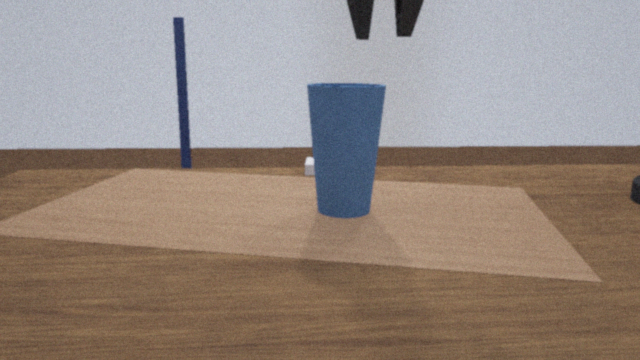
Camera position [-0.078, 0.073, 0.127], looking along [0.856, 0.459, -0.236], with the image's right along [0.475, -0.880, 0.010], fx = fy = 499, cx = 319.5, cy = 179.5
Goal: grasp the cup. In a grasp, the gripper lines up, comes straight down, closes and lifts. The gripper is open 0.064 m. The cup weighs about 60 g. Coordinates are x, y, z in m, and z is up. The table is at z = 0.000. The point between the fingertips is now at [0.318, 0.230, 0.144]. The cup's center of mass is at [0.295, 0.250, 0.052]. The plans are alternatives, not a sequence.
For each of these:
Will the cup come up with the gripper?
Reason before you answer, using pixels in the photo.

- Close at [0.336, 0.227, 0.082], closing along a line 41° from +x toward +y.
Open fingertips: [377, 109] and [403, 117]
Their height above the table: 0.082 m
Way in: clear.
Between the pads: nothing. They close 0.007 m to the side of it.
Answer: No.

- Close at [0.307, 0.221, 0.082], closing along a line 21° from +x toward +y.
Open fingertips: [383, 120] and [383, 112]
Their height above the table: 0.082 m
Way in: clear.
The fingers overlap it by 0.025 m from their tips.
They meet a corner or a slope.
That's too steep for friction to hold.
Answer: No.
